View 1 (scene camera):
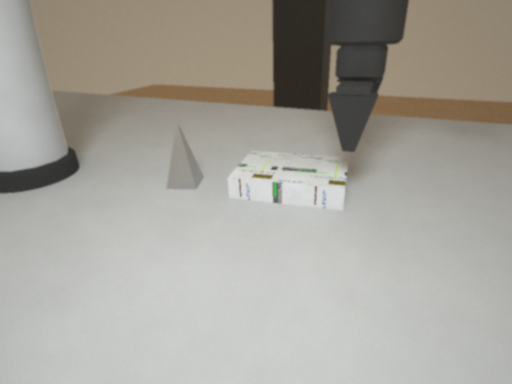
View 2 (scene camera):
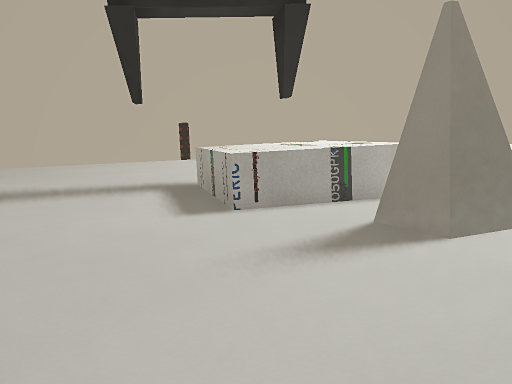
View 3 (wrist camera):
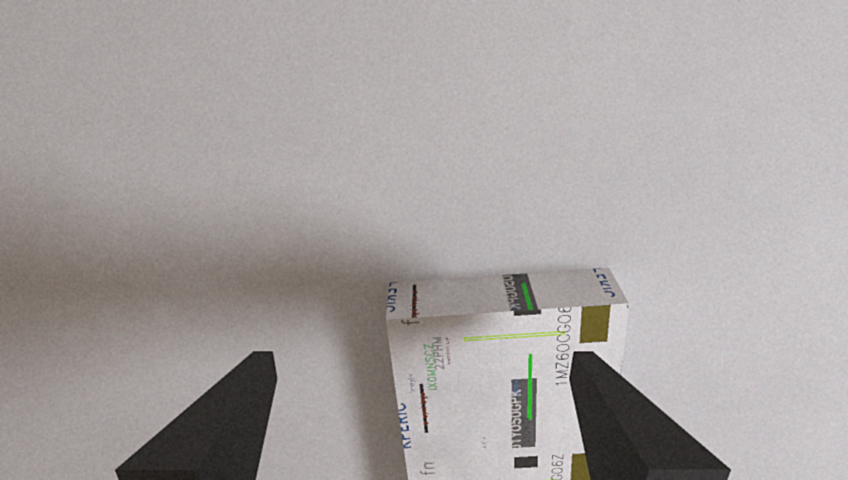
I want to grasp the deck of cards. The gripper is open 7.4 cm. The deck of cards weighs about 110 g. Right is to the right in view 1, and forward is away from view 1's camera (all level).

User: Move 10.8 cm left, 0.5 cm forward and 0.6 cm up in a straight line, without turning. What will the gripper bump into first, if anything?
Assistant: Nothing
